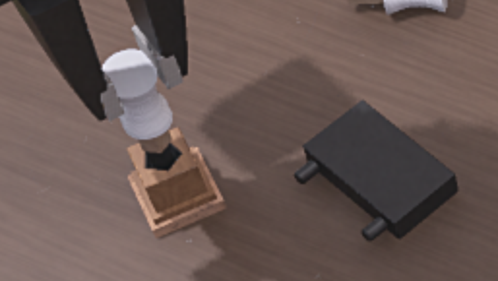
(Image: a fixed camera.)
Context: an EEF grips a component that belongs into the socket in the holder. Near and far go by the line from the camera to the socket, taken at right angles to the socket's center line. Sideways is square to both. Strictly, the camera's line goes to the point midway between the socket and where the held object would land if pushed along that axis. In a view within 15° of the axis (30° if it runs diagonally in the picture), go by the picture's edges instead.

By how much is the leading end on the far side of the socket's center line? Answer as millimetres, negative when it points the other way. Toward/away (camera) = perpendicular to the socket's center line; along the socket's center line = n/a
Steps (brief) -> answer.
Leading end at [156, 142], socket at [161, 156]
Gap along the axis ≈ 9.0 mm
Pushed straight in, it lands at [162, 157]
Its miss has a component of 1.6 px towards the camera
Scale that way ≈ 2.24 px/mm
Offset = 1.6 / 2.24 = 0.7 mm
Answer: -0.7
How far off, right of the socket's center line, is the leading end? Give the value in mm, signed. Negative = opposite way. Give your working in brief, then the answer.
Leading end at [156, 142], socket at [161, 156]
Gap along the axis ≈ 9.0 mm
Pushed straight in, it lands at [162, 157]
Its miss has a component of 0.3 px right
Scale that way ≈ 3.01 px/mm
Offset = 0.3 / 3.01 = 0.1 mm
Answer: 0.1
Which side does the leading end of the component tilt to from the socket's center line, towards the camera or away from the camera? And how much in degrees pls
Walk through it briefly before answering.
Leading end at [156, 142]
30 mm back along its center line: [134, 86]
If it were straight, that would be at [133, 88]
The difference has a component of 1.6 px away from the camera
At about 2.29 px/mm, that's 1.6 / 2.29 = 0.7 mm
Its upper end leans asin(0.7 / 30) = 1° that way, so its leading end points towards the camera
Answer: towards, 1 degree
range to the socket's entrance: 68.6 cm
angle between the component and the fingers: 0 degrees
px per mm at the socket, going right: 3.0
